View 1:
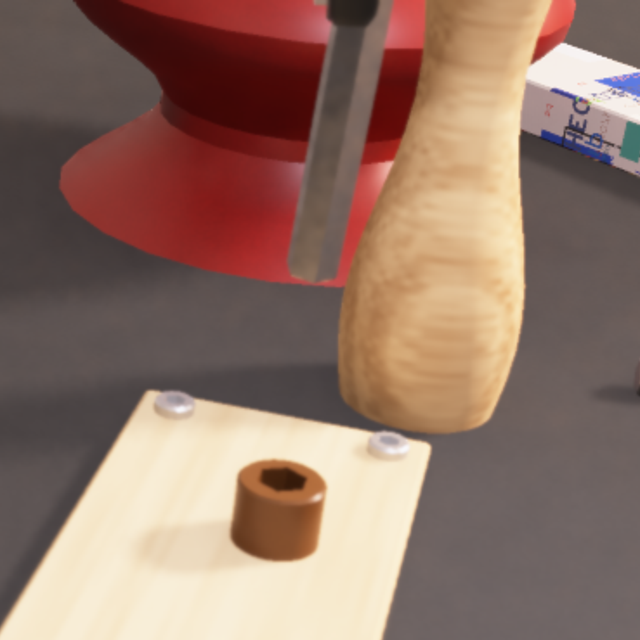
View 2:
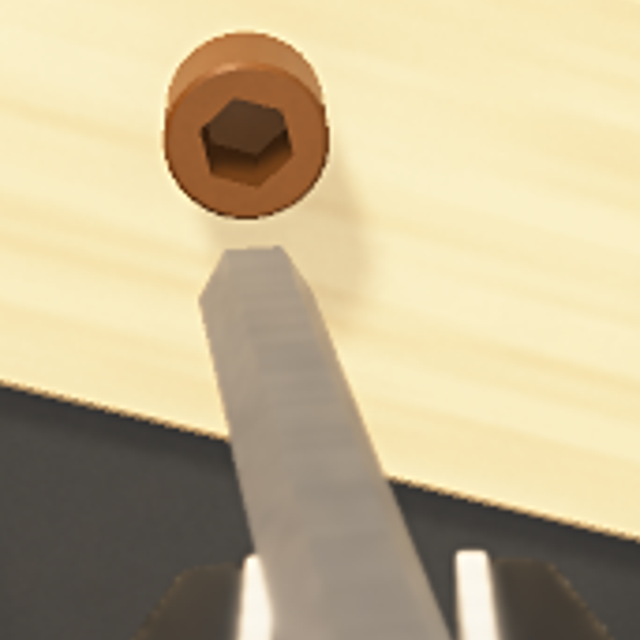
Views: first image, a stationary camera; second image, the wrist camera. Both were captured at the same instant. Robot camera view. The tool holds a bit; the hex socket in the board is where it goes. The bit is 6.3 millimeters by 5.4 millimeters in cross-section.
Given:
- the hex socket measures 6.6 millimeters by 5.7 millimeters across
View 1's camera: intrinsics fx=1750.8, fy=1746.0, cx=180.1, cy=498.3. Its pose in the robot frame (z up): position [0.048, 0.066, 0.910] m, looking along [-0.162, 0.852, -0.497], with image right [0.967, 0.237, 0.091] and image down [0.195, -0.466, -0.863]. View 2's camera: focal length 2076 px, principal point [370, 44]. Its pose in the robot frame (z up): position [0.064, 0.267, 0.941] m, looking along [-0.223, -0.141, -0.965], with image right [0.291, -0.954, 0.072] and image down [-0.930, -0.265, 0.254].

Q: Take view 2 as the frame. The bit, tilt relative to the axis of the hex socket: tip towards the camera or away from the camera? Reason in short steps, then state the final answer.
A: If it were straight, the bit would be seen about 22° from end-on
It's seen about 20° from end-on
Its back end leans 22 - 20 = 2° towards the camera, so its tip points away from the camera
Answer: away
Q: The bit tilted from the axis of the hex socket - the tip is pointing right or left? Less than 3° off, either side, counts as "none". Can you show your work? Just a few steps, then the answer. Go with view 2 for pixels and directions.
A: Tip at [254, 292]
30 mm back along its center line: [330, 535]
If it were straight, that would be at [267, 563]
The difference has a component of 64.0 px right
At about 24.59 px/mm, that's 64.0 / 24.59 = 2.6 mm
Its back end leans asin(2.6 / 30) = 5° that way, so its tip points left
Answer: left
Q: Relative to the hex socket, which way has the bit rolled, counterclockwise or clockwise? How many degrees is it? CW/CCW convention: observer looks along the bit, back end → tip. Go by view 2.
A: counterclockwise, 18°
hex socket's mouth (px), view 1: [282, 479]
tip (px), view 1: [311, 272]
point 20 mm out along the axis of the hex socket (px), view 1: [302, 331]
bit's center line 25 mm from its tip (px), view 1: [351, 65]
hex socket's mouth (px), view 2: [246, 143]
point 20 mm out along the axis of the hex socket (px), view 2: [251, 245]
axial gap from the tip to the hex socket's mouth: 27.5 mm
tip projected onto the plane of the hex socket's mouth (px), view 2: [247, 143]
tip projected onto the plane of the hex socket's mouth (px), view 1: [282, 479]
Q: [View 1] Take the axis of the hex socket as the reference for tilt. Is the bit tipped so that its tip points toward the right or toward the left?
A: Its tip points toward the left.
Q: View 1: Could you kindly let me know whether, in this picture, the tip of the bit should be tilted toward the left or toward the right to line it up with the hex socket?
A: The tip should be tilted toward the right.
